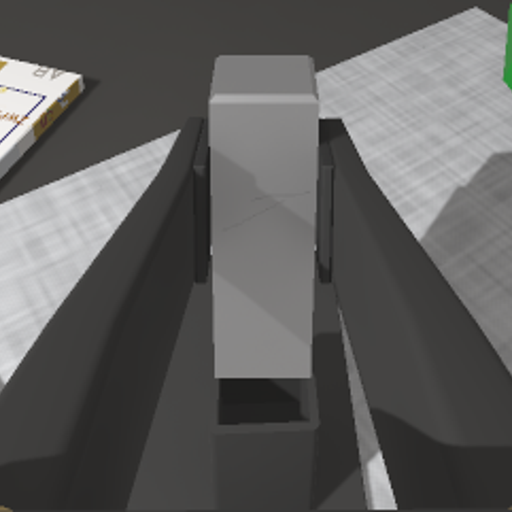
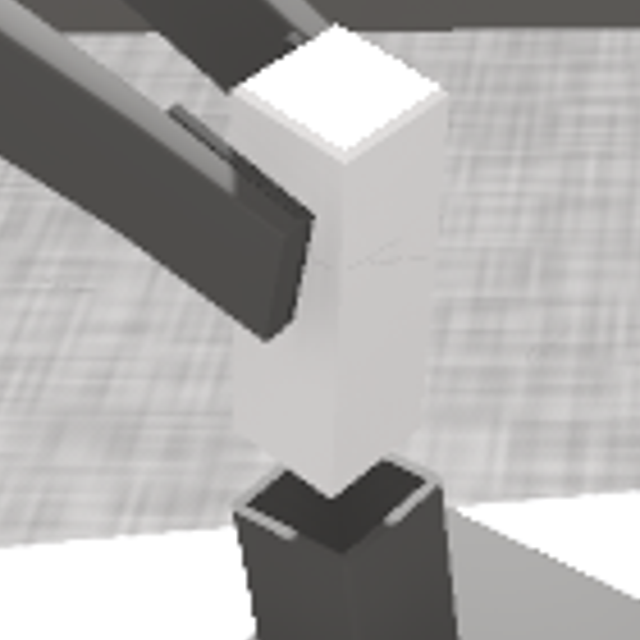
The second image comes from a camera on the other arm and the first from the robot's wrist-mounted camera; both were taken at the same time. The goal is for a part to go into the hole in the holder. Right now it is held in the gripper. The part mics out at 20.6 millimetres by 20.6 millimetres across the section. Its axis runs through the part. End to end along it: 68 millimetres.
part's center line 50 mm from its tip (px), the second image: (337, 190)
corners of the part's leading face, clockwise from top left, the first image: (224, 317), (301, 317), (304, 378), (220, 378)

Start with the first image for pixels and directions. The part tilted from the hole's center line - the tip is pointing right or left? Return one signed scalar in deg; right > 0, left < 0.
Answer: 0
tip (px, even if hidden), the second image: (327, 432)
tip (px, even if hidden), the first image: (262, 346)
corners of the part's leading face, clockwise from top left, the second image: (243, 433), (324, 372), (410, 432), (330, 496)

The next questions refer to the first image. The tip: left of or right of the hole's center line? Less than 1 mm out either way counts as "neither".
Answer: neither
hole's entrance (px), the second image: (336, 492)

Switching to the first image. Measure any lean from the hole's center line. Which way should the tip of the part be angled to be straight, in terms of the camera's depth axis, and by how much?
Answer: Away from the camera, 11°

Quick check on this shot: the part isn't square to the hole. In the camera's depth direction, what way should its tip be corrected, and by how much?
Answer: Away from the camera, 11°
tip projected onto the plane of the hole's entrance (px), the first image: (262, 379)

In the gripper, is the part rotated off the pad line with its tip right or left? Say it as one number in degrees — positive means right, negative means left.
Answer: 0

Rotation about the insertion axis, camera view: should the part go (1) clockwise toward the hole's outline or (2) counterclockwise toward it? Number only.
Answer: 2

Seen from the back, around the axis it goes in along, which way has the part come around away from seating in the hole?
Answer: Clockwise

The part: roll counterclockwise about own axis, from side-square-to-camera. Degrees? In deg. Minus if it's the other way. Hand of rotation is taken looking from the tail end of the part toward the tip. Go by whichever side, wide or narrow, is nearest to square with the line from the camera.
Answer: 0
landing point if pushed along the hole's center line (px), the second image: (336, 492)
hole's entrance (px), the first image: (262, 379)
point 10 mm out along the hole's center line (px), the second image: (329, 445)
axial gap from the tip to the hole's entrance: 12.6 mm
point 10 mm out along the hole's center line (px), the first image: (262, 353)
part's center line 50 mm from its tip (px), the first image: (263, 154)
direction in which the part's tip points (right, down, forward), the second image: [-0.09, 0.68, 0.73]
